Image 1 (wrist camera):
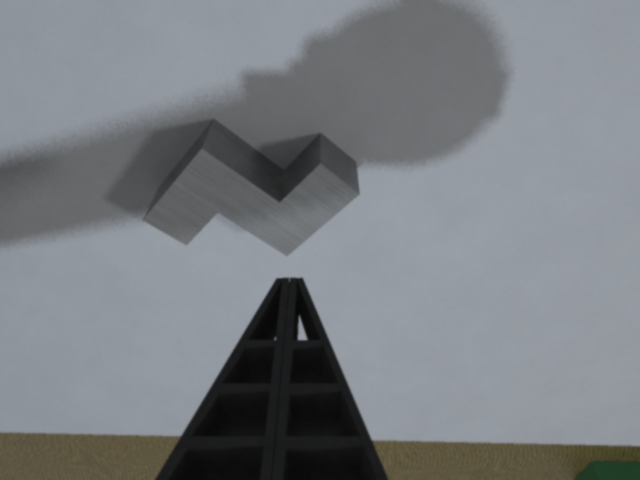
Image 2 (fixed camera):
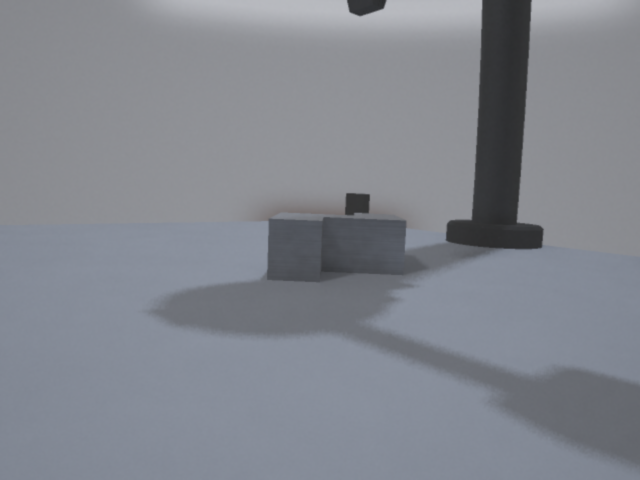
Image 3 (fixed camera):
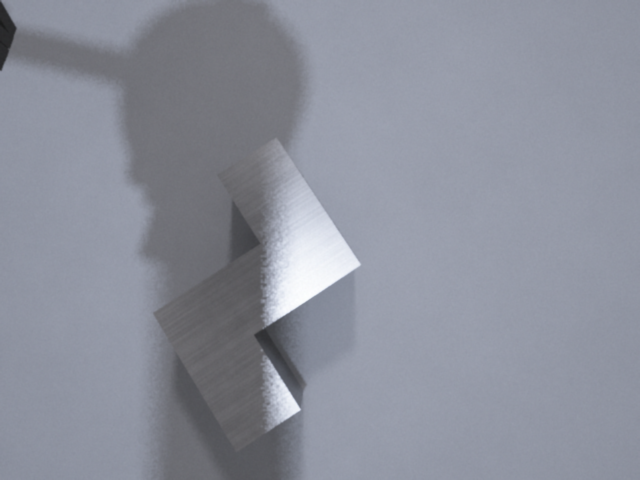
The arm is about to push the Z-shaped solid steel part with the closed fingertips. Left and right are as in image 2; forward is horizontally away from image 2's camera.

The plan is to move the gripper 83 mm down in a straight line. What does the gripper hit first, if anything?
Nothing
